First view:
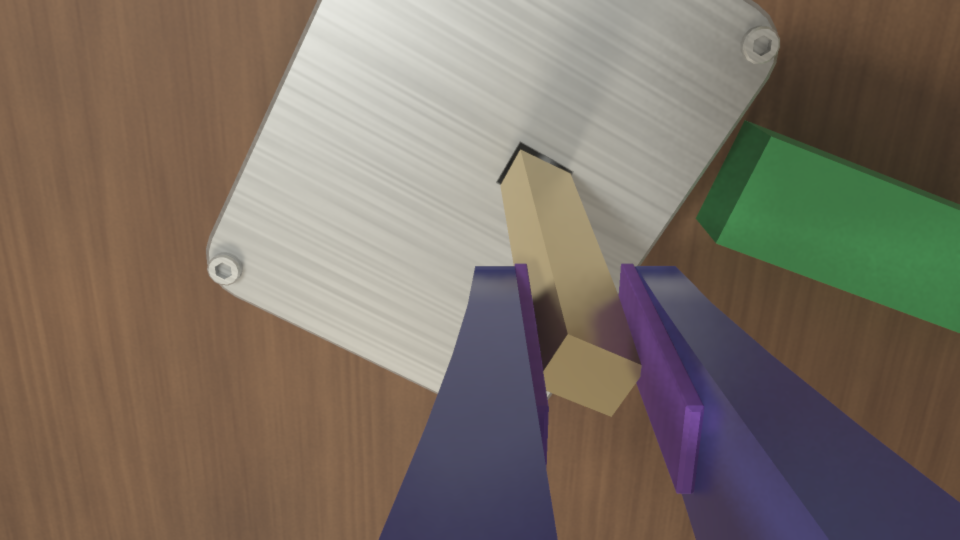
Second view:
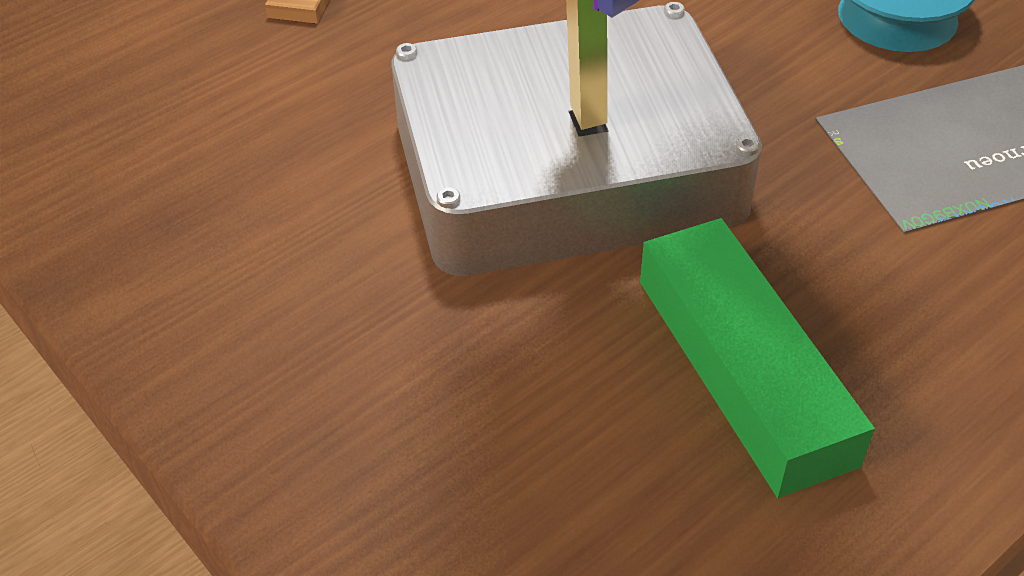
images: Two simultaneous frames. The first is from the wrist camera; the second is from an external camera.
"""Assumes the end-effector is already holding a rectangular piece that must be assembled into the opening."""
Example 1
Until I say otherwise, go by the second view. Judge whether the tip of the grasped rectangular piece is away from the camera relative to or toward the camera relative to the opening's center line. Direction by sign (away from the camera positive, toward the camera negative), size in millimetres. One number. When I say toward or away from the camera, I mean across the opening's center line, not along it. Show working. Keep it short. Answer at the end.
The second view: tip at [588, 113], opening at [588, 121]
The first view: tip at [535, 179], opening at [534, 177]
Let g be the gap along the axis, d the offset away from the second view's camera, and s the offset to the right in the second view
s ≈ 0.1 mm
In the second view it looks 2.1 mm out along the axis: 0.76 g + 0.65 d = 2.1
In the first view it looks 0.5 mm out along the axis: 0.27 g - 0.84 d - 0.46 s = 0.5
Solving: g = 2.6 mm, d = 0.2 mm
=> 0.2
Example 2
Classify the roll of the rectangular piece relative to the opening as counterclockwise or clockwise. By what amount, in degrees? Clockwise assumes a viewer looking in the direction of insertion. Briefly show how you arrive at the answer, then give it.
Across its tip, its midline runs from [575, 117] to [601, 110]
Matched to the opening, that would run from [575, 116] to [602, 110]
So it's rolled about 2° counterclockwise
=> counterclockwise, 2°
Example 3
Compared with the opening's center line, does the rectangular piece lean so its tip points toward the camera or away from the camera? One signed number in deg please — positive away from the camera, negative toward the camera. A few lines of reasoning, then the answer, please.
If it were straight, the rectangular piece would be seen about 50° from end-on
It's seen about 44° from end-on
Its rear end leans 50 - 44 = 6° toward the camera, so its tip points away from the camera
=> 6
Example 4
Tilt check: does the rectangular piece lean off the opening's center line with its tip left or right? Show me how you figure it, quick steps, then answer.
Tip at [588, 113]
30 mm back along its center line: [587, 35]
If it were straight, that would be at [592, 28]
The difference has a component of 4.8 px left
At about 3.72 px/mm, that's 4.8 / 3.72 = 1.3 mm
Its rear end leans asin(1.3 / 30) = 2° that way, so its tip points right
=> right
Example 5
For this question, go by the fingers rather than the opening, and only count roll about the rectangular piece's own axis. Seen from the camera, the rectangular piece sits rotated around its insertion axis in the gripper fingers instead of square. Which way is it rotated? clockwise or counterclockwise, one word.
clockwise
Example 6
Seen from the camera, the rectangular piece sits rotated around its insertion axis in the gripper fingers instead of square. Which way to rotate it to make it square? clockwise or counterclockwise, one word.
counterclockwise
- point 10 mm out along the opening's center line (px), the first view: [538, 191]
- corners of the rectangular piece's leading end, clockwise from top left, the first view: [520, 149], [570, 173], [549, 208], [500, 185]
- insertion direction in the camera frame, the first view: [0.00, -0.37, 0.93]
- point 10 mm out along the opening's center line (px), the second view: [589, 94]
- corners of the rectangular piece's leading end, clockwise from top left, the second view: [570, 104], [596, 98], [607, 123], [581, 129]
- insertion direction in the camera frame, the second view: [0.02, 0.67, 0.75]
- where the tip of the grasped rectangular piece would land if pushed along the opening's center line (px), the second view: [588, 120]
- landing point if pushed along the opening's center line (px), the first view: [534, 176]
